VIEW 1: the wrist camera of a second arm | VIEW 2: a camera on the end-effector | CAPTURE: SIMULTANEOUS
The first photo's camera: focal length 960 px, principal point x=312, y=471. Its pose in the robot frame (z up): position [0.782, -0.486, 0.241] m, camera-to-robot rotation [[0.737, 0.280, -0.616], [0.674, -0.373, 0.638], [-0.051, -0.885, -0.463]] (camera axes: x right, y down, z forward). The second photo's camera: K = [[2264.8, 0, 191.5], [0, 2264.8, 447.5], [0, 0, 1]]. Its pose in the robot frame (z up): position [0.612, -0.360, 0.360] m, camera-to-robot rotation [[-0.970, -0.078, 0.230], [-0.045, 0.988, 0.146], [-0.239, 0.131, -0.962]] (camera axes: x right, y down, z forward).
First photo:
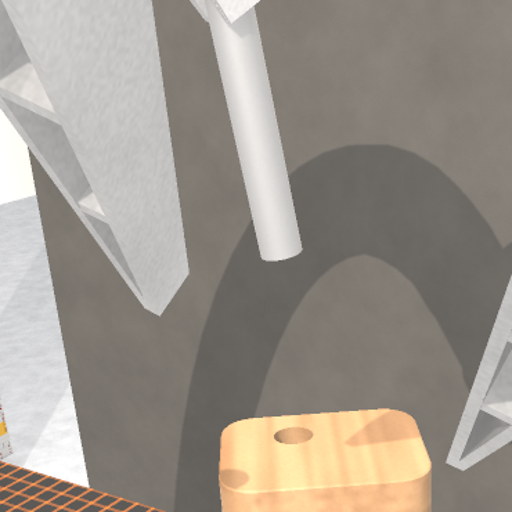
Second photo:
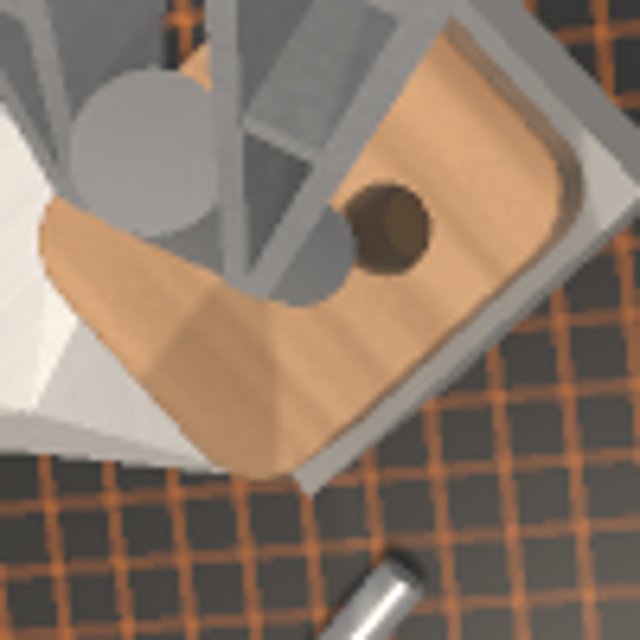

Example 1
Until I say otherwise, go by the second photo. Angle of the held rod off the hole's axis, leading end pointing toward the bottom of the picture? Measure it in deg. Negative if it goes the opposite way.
+8
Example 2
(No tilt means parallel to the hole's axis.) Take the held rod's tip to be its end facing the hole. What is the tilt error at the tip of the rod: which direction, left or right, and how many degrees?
Left, 4°
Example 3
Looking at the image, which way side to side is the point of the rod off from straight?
Left
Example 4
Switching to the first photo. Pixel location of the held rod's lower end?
x=281, y=253
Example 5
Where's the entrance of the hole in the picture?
x=293, y=435
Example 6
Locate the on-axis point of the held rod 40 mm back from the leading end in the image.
x=237, y=41
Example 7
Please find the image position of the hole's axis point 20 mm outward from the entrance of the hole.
x=287, y=350
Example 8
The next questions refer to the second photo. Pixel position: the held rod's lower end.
x=299, y=251
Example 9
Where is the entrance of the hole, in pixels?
x=384, y=229
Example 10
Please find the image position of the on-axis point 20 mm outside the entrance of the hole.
x=347, y=238
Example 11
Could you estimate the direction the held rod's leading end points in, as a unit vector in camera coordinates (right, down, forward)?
[0.17, 0.00, 0.98]
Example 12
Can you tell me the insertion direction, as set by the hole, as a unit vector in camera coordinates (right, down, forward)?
[0.24, -0.13, 0.96]
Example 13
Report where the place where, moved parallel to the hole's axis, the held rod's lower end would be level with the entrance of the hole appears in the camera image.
x=384, y=230
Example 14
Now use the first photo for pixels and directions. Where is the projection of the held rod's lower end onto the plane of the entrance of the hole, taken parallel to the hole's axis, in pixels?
x=293, y=435
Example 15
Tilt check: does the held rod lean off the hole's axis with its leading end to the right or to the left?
Right
